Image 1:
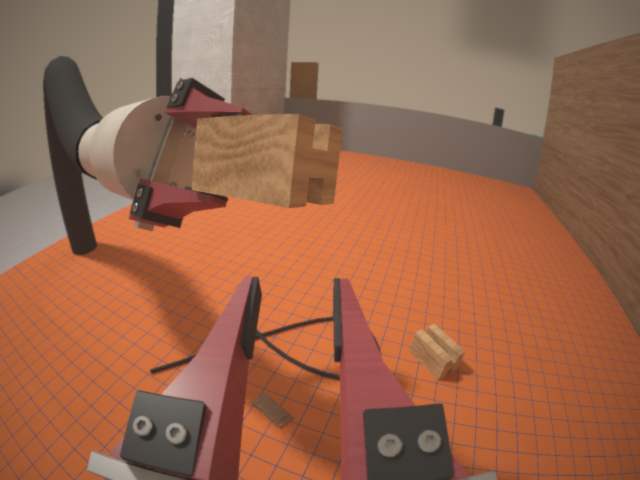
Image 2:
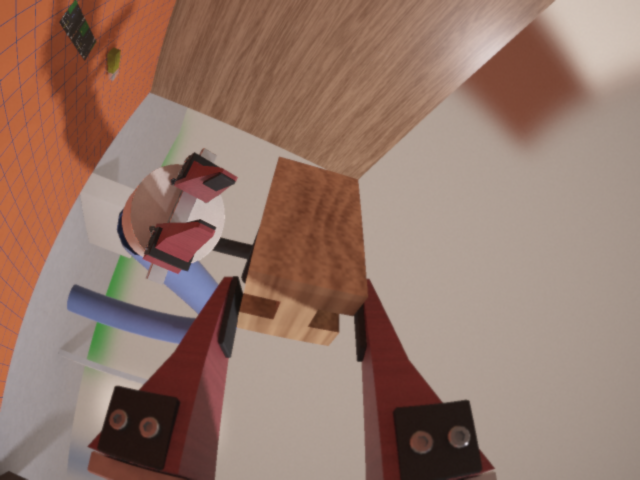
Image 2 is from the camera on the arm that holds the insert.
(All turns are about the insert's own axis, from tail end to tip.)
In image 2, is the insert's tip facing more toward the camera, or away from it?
Away

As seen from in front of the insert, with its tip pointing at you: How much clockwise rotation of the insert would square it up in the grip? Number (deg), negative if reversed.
18

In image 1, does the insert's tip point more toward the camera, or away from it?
Toward

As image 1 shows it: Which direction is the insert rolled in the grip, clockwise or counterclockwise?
Counterclockwise

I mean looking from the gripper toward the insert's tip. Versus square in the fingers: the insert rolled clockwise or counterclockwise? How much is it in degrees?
18° clockwise
